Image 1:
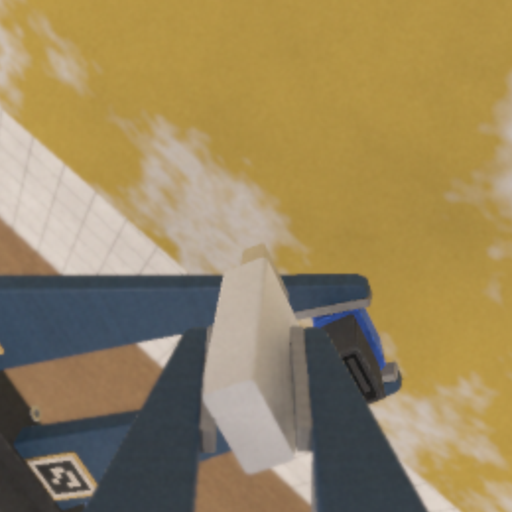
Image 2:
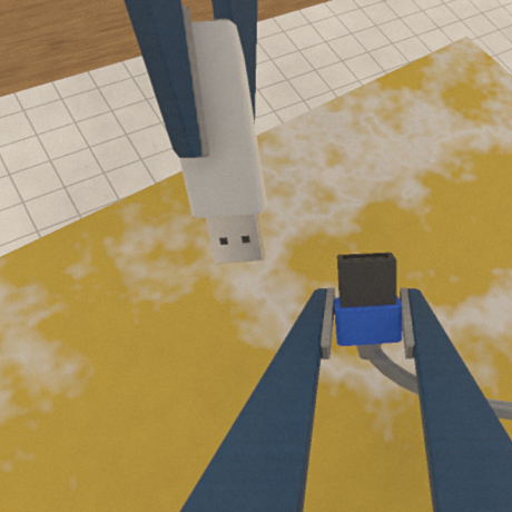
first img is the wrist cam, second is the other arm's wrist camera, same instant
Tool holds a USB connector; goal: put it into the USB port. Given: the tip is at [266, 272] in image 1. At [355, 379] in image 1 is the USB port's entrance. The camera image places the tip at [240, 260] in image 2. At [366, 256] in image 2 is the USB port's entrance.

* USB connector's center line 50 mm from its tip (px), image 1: [250, 424]
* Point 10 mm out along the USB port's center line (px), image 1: [360, 407]
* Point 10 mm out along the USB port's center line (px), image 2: [365, 219]
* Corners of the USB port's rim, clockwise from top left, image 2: [342, 255], [387, 253], [390, 257], [343, 259]
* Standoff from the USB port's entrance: 1.8 mm
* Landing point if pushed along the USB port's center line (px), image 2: [241, 267]
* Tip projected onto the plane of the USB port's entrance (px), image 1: [266, 267]

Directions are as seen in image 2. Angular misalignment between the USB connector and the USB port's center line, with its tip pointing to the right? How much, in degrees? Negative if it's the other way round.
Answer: +3.0

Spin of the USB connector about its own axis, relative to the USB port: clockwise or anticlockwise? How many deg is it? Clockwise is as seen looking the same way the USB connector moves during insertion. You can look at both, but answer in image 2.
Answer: Clockwise, 2.6°

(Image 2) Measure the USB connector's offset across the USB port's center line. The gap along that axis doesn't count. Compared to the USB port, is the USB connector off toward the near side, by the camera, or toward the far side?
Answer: Toward the near side, 4.0 mm.

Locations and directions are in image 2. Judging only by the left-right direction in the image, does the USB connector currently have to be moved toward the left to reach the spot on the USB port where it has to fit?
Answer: No

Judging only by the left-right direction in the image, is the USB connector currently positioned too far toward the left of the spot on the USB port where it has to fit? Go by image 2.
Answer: Yes

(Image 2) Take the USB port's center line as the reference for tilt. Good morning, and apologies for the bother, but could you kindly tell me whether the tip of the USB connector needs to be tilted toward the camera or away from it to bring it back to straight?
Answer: Toward

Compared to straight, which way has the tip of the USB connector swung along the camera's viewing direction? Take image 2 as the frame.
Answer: Away from the camera

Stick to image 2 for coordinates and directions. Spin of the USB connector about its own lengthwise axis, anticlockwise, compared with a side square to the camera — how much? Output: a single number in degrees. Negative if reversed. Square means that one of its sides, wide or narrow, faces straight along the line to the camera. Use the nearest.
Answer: -12.8

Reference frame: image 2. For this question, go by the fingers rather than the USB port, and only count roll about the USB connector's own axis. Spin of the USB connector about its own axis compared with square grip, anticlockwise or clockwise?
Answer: Anticlockwise

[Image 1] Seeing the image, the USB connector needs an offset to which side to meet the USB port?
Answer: The right

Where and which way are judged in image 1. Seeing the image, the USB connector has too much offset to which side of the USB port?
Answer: The left
